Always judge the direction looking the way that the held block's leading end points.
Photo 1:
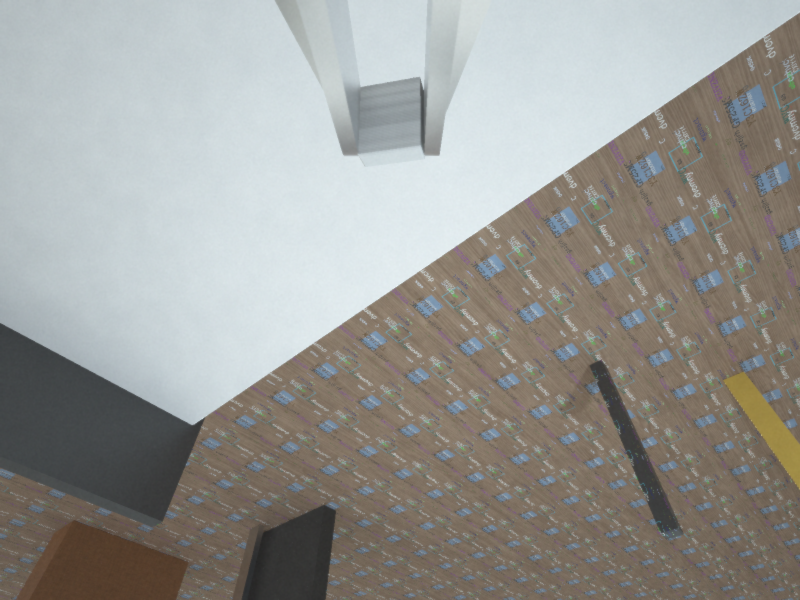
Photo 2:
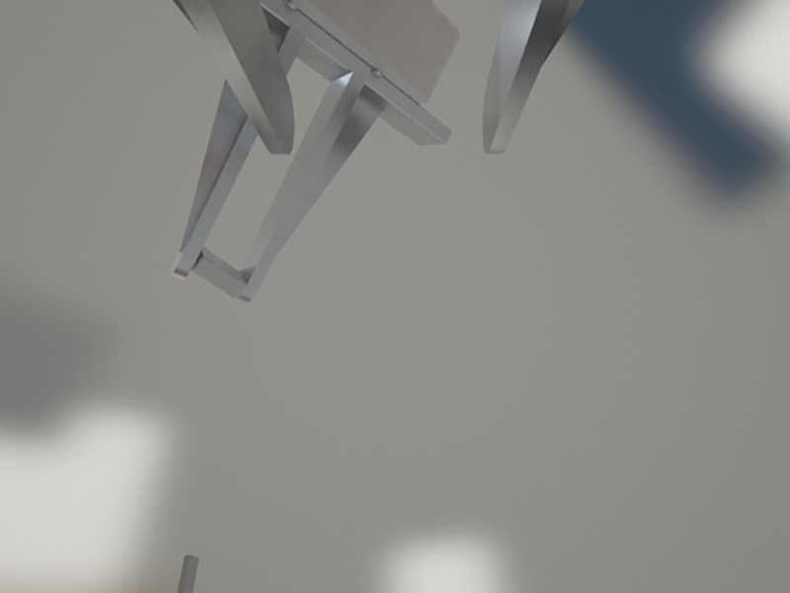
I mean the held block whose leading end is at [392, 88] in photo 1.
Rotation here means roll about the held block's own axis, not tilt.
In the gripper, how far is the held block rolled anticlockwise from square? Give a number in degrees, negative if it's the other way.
12
